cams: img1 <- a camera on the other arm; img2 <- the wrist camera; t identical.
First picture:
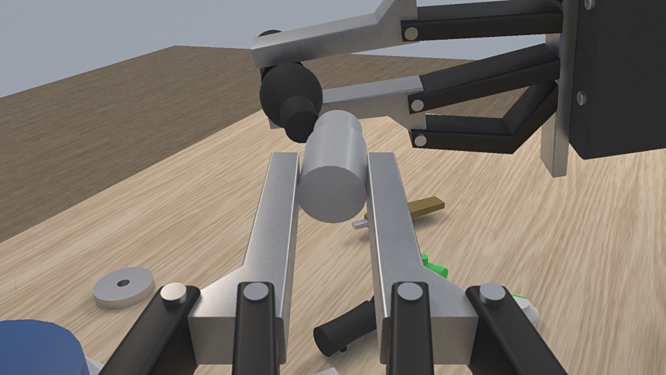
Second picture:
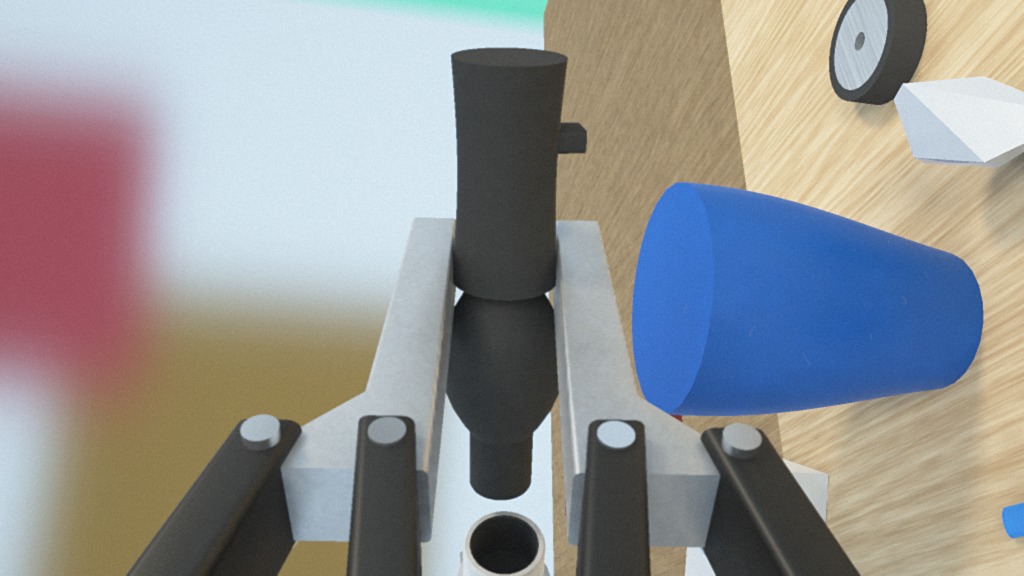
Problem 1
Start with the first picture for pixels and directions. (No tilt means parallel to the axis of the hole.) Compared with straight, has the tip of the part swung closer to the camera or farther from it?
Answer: closer
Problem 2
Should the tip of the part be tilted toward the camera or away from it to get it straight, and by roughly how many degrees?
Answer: Away from the camera, 4.9°
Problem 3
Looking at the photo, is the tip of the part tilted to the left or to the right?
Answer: To the right.
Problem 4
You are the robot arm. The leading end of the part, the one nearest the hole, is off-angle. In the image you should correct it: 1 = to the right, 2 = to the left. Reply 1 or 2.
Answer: 2
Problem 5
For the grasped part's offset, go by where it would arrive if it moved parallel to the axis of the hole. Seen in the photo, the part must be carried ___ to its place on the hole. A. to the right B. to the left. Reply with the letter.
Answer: A
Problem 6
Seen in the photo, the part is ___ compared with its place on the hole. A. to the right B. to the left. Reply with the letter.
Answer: B
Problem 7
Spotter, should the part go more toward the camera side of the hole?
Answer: Yes
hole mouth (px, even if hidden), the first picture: (338, 131)
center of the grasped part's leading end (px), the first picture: (303, 127)
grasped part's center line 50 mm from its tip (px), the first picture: (282, 73)
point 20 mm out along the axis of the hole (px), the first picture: (341, 103)
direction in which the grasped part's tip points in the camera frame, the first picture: [0.21, 0.51, -0.84]
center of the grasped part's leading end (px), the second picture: (500, 482)
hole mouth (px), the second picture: (504, 543)
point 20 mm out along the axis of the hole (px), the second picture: (506, 472)
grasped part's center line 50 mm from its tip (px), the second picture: (505, 232)
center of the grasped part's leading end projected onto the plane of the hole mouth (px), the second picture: (500, 494)
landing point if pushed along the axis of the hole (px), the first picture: (302, 132)
